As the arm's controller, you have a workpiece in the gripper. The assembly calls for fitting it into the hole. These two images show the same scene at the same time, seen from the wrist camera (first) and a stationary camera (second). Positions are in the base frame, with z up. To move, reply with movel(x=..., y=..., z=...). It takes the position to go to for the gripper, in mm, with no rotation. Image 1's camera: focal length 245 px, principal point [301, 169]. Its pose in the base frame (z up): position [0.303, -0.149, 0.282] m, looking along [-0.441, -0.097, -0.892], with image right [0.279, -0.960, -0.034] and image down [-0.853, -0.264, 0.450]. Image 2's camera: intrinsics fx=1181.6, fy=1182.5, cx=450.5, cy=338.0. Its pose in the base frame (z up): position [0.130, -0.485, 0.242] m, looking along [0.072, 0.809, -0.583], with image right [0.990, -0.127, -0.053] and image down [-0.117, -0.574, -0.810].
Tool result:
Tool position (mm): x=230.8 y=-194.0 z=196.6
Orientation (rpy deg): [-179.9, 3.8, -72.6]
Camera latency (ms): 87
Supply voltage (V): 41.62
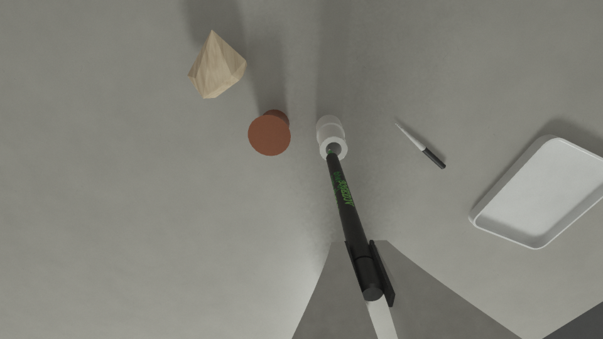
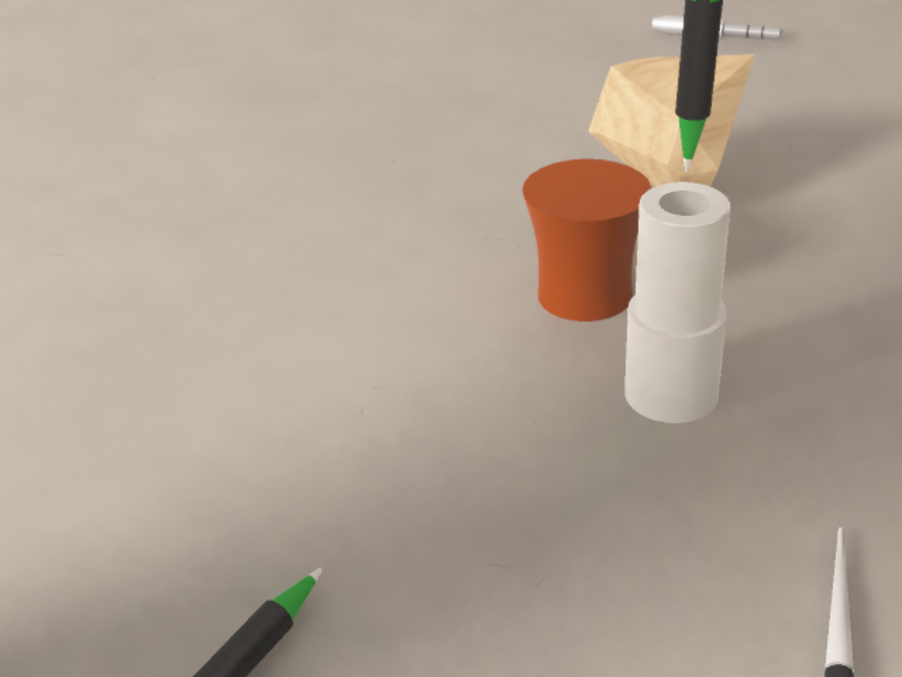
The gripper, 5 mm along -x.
movel(x=225.8, y=-194.0, z=196.6)

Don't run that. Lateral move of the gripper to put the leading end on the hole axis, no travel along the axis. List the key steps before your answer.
Now at x=230.8 y=-194.0 z=196.6
Move by x=-1.7 y=-5.1 z=0.0
x: 230.8 - 1.7 = 229.1
y: -194.0 - 5.1 = -199.1
z: 196.6 + 0.0 = 196.6
Final answer: movel(x=229.1, y=-199.1, z=196.6)
